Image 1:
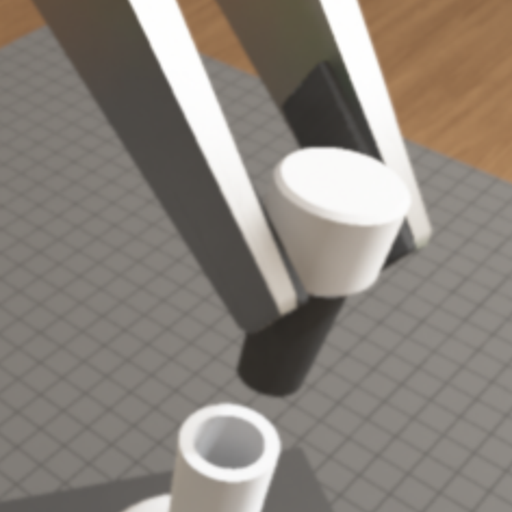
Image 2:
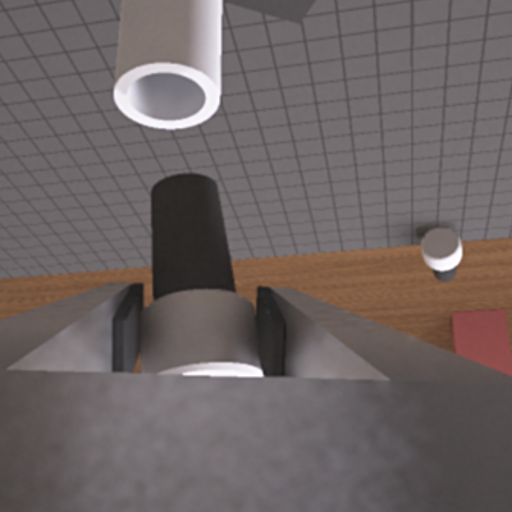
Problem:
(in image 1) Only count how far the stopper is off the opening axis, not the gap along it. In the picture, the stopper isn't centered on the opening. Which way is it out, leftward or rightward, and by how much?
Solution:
Rightward, 4.8 mm
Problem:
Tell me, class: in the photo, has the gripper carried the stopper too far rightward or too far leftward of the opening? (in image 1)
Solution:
It has carried it too far rightward.
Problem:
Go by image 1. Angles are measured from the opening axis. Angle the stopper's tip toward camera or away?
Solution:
away
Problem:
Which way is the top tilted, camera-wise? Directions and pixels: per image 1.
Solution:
Away from the camera.
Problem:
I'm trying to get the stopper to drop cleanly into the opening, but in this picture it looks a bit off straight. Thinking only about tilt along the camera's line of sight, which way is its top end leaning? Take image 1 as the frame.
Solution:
Away from the camera
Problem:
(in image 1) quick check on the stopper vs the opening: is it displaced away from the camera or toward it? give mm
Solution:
away from the camera, 1.7 mm
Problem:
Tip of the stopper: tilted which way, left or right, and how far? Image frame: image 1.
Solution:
4° to the left
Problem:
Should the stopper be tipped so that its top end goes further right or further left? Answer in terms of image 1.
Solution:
left
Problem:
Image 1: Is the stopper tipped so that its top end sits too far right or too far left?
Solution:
right
